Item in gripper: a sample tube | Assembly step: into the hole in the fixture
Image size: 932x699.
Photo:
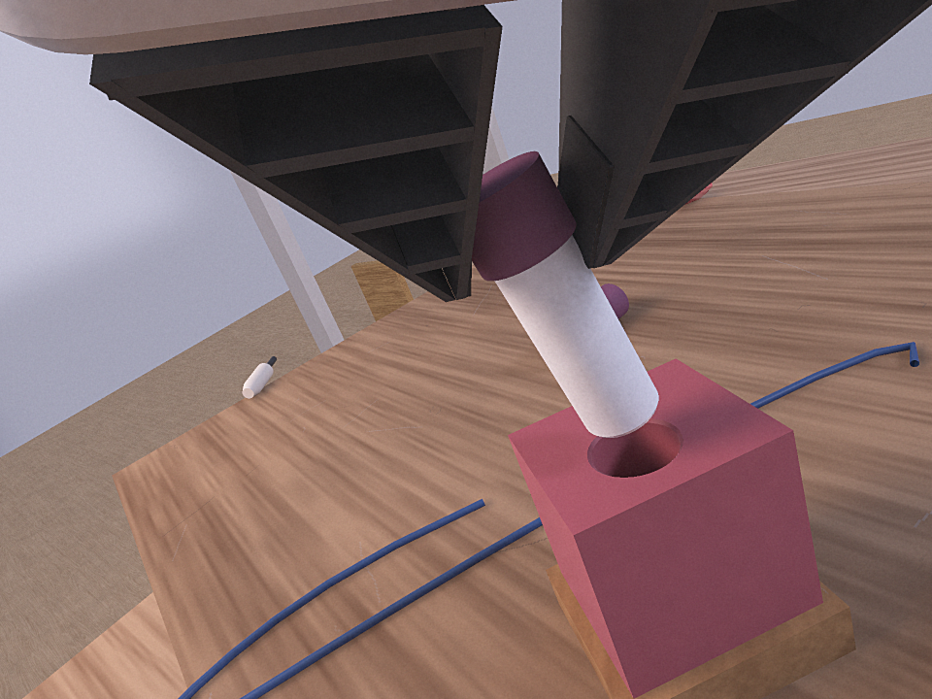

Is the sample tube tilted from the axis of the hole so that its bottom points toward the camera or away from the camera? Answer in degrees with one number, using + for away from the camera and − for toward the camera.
4

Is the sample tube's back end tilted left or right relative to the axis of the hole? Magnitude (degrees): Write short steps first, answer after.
Bottom at [623, 412]
30 mm back along its center line: [546, 282]
If it were straight, that would be at [578, 264]
The difference has a component of 35.4 px left
At about 6.11 px/mm, that's 35.4 / 6.11 = 5.8 mm
Its back end leans asin(5.8 / 30) = 11° that way, so its bottom points right
Answer: Left, 11°

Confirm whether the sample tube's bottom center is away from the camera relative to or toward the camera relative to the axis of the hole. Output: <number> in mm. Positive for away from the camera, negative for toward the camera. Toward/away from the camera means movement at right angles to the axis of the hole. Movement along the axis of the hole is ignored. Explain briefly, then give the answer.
Bottom at [623, 412], hole at [633, 446]
Gap along the axis ≈ 7.7 mm
Pushed straight in, it lands at [633, 446]
Its miss has a component of 0.5 px away from the camera
Scale that way ≈ 3.13 px/mm
Offset = 0.5 / 3.13 = 0.2 mm
Answer: 0.2
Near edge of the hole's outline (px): [641, 473]
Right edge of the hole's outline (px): [678, 435]
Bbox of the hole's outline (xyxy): [590, 420, 679, 475]
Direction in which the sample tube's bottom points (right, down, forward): [0.52, 0.76, 0.39]
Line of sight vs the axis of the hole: 55°
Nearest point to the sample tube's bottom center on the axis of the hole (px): [623, 412]
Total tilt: 12°
